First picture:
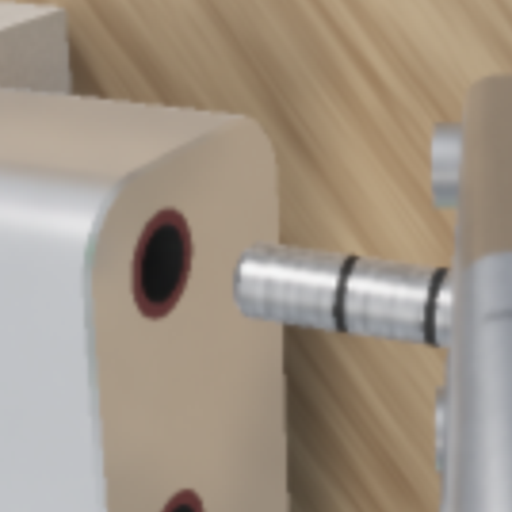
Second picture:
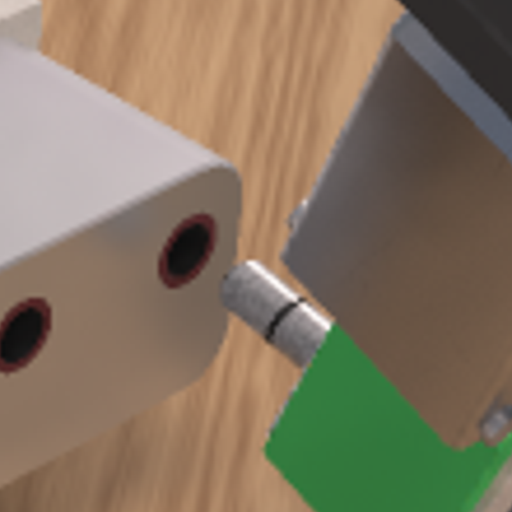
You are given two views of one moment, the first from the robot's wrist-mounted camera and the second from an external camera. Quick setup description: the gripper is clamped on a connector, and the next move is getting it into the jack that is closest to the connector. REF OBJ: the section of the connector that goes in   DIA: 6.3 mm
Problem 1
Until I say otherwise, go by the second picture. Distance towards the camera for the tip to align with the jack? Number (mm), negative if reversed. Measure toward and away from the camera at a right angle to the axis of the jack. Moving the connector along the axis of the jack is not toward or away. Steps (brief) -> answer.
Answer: The second picture: tip at [235, 278], jack at [187, 250]
The first picture: tip at [242, 277], jack at [162, 263]
Let g be the gap along the axis, d the offset away from the second picture's camera, and s the offset downward in the second picture
s ≈ -0.1 mm
In the second picture it looks 6.4 mm out along the axis: 0.83 g + 0.56 d = 6.4
In the first picture it looks 0.1 mm across the axis (down is positive): -0.95 d + 0.3 s = 0.1
Solving: g = 7.8 mm, d = -0.1 mm
Answer: -0.1
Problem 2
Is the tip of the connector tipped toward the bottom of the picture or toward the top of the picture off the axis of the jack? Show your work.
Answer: Tip at [235, 278]
10 mm back along its center line: [293, 327]
If it were straight, that would be at [298, 316]
The difference has a component of 12.0 px toward the bottom of the picture
At about 9.03 px/mm, that's 12.0 / 9.03 = 1.3 mm
Its tail end leans asin(1.3 / 10) = 7° that way, so its tip points toward the top of the picture
Answer: up
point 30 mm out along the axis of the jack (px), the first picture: [492, 315]
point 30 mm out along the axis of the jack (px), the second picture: [378, 364]
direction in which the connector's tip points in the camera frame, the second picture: [-0.57, -0.64, 0.51]
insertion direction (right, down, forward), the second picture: [-0.61, -0.53, 0.59]
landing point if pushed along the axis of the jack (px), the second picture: [187, 249]
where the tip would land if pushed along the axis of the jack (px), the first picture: [161, 265]
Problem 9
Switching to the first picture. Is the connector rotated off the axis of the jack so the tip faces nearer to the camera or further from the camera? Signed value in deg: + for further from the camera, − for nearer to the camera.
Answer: -8
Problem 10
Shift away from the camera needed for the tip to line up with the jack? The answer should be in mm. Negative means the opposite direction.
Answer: 0.1
